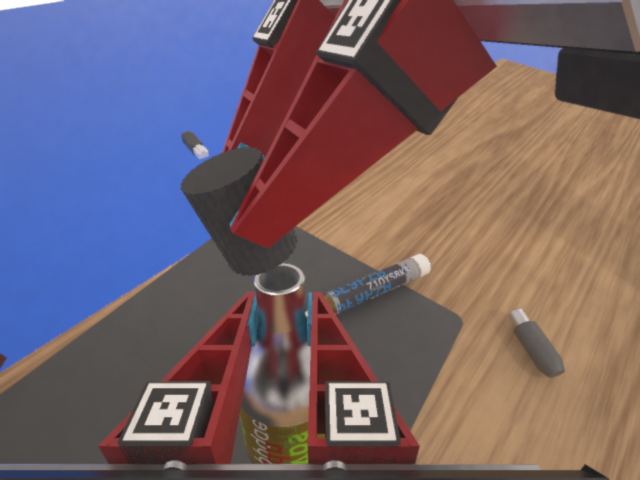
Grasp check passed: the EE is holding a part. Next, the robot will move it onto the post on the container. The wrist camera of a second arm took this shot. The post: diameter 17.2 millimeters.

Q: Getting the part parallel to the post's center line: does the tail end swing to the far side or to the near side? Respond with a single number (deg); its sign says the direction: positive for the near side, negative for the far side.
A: -4
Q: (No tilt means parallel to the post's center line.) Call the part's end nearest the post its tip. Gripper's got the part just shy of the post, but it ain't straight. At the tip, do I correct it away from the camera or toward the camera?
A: Toward
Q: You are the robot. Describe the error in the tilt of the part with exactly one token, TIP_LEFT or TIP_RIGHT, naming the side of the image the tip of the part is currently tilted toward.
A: TIP_RIGHT
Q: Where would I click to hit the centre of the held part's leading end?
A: (263, 249)
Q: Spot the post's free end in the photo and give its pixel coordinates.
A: (279, 277)
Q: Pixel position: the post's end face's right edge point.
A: (304, 275)
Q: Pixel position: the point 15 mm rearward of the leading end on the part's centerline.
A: (243, 212)
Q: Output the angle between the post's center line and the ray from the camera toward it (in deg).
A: 52 degrees
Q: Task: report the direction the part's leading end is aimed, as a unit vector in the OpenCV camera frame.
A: [0.29, 0.75, 0.60]
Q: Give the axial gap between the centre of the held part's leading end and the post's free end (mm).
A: 12.0 mm
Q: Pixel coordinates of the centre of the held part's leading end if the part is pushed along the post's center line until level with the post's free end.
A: (266, 278)
